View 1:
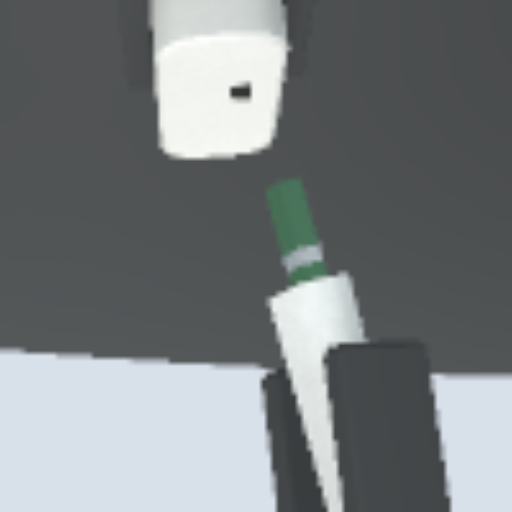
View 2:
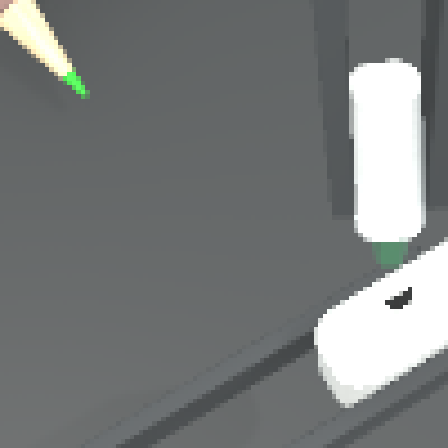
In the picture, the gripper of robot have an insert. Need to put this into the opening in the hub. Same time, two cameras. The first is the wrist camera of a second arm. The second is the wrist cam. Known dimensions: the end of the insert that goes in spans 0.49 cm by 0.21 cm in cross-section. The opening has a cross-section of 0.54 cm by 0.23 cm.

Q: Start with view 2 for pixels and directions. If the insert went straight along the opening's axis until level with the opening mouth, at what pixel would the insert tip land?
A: [389, 285]
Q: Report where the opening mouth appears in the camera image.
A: [400, 300]
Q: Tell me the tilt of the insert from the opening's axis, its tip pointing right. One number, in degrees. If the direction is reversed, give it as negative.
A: 3
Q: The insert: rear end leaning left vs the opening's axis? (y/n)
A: yes
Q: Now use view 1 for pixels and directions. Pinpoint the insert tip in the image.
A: [279, 185]
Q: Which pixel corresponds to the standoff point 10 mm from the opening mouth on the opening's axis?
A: [249, 179]
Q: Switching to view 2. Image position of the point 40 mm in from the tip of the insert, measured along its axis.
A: [385, 92]
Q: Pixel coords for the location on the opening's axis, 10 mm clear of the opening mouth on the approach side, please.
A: [402, 279]
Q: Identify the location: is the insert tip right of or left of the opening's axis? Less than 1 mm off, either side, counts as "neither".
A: left
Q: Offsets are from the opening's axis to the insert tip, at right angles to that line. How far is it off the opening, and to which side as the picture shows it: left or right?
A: 2.0 mm to the left
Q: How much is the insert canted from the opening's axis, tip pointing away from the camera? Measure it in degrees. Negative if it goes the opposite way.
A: -9
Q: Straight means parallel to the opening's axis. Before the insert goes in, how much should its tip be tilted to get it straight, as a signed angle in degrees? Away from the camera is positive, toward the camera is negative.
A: +9°
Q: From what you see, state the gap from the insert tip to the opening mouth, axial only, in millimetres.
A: 11.0 mm
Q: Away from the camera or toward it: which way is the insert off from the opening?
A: away
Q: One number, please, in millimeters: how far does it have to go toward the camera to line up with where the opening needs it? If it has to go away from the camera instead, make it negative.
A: +2.4 mm
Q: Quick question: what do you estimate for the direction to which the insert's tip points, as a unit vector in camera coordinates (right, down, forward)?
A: [0.04, 0.56, 0.83]
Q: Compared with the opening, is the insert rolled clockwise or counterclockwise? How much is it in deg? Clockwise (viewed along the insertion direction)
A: Hard to tell from this view: somewhere between 31 degrees clockwise and 2 degrees counterclockwise. A closer look or another angle would help.
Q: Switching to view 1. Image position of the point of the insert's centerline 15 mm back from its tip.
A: [317, 321]
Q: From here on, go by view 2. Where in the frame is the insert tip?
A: [390, 260]
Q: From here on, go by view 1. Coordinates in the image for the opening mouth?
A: [240, 92]
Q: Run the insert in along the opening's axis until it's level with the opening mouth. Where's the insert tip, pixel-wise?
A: [268, 89]
